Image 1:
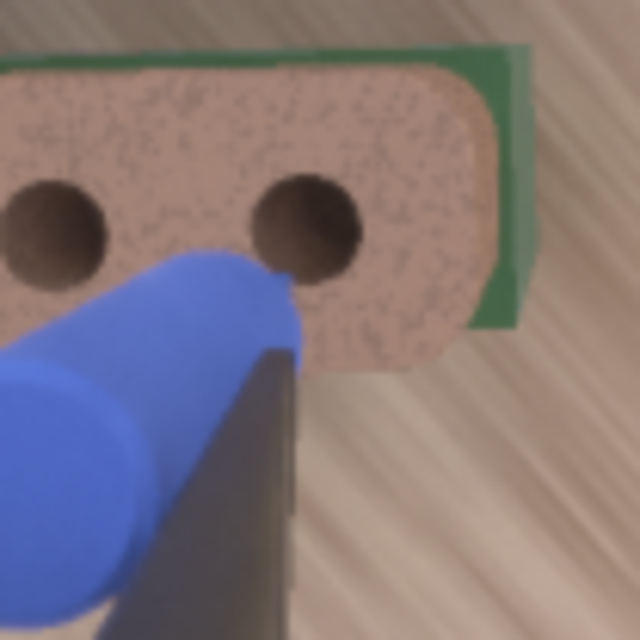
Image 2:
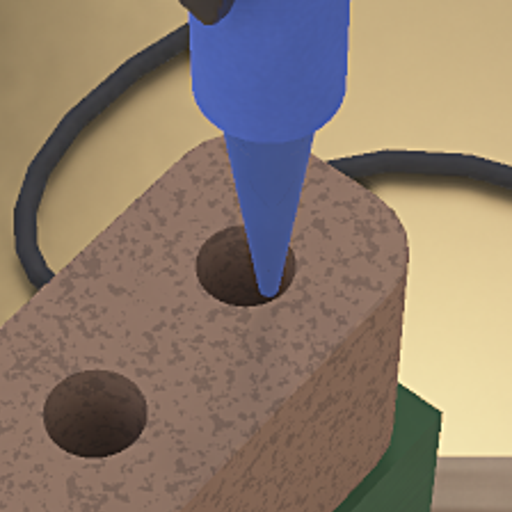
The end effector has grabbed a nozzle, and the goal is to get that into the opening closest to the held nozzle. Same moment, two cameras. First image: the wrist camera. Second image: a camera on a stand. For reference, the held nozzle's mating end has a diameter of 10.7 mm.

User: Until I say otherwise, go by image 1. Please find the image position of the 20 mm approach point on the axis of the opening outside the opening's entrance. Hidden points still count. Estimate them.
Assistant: (271, 253)

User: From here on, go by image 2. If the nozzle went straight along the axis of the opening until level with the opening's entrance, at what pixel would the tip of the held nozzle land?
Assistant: (268, 301)

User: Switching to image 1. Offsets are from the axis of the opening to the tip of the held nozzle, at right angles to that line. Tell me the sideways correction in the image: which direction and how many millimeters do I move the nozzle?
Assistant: Right, 2.0 mm

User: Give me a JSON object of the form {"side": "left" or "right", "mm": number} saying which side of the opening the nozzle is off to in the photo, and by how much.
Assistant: {"side": "left", "mm": 2.0}

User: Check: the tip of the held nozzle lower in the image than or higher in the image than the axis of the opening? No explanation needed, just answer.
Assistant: lower

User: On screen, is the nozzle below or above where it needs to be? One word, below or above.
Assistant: below

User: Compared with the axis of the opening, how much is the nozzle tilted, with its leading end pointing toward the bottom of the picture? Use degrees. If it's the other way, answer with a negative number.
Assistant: 0.0

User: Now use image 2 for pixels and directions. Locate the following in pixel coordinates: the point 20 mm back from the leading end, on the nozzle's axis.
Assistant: (269, 175)

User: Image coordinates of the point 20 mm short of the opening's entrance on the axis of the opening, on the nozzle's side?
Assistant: (244, 152)

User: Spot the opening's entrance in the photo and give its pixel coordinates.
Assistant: (245, 265)

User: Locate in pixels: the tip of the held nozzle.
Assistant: (268, 288)

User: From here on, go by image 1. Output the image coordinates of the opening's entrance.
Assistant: (306, 229)

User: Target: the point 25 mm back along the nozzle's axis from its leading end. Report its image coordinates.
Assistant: (233, 324)

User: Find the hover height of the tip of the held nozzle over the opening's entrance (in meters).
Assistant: 0.0024

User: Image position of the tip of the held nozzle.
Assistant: (282, 284)

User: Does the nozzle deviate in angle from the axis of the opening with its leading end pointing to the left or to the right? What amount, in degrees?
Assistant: 0.0 degrees

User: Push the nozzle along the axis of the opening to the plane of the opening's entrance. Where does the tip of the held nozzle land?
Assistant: (287, 281)

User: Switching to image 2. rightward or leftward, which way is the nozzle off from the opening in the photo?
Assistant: rightward
